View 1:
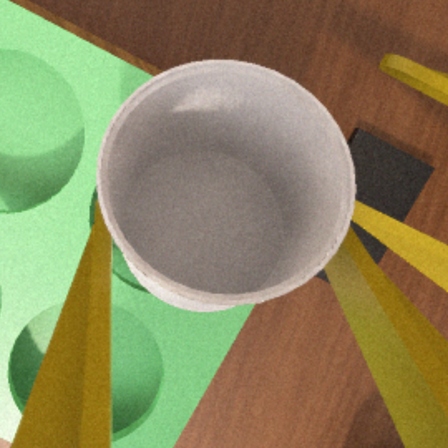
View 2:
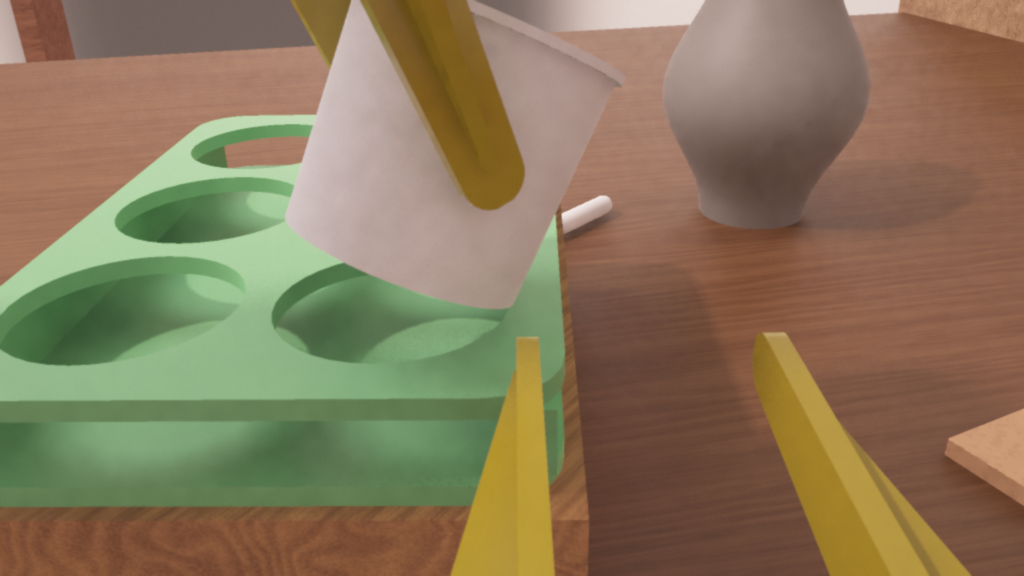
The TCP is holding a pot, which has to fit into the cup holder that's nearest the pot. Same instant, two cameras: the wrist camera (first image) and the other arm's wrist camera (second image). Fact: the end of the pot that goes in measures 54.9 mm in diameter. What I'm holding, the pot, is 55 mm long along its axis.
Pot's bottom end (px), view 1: [201, 226]
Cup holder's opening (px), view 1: [170, 218]
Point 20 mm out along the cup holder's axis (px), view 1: [175, 232]
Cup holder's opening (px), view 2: [392, 302]
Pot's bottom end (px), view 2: [402, 257]
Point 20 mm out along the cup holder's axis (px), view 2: [385, 226]
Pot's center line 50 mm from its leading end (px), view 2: [483, 47]
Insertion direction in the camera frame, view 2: [0.02, 0.90, 0.45]
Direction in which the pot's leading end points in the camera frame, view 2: [-0.38, 0.91, 0.19]
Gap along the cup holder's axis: 15 mm
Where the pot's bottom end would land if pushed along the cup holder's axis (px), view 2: [407, 316]
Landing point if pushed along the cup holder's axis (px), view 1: [195, 216]
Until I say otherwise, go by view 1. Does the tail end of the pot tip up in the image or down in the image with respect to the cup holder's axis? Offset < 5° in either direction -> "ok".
Up
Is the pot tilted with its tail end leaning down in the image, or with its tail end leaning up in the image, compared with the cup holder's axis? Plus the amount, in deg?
Up, 27°
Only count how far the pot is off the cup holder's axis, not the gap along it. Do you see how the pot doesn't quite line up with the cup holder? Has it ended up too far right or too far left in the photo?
It's ended up too far right.
